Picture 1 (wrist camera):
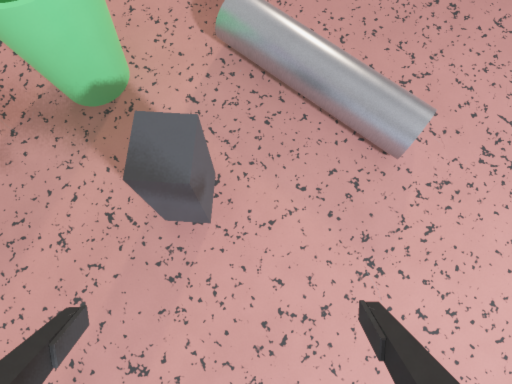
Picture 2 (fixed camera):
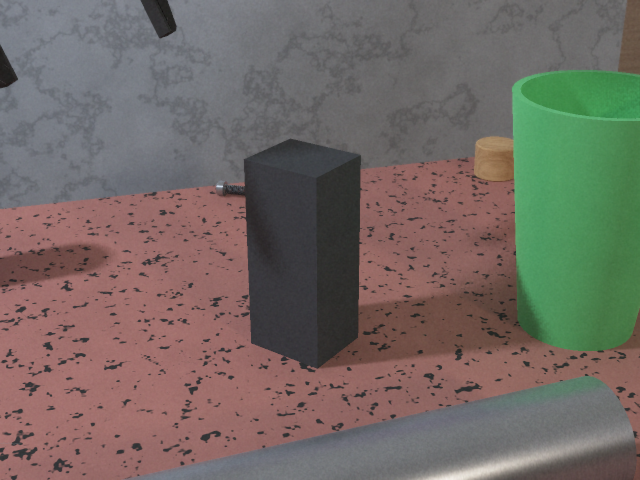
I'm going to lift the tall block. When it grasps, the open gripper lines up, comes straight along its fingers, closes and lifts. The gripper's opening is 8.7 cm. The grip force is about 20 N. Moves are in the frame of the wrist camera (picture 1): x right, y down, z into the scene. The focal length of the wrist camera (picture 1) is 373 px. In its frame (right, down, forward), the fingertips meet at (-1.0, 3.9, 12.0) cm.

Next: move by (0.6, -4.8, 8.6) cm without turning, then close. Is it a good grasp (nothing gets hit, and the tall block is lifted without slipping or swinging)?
No.

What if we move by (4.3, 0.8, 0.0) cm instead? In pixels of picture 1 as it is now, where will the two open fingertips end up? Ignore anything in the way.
(221, 338) and (490, 333)

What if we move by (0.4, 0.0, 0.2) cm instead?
(102, 313) and (368, 308)
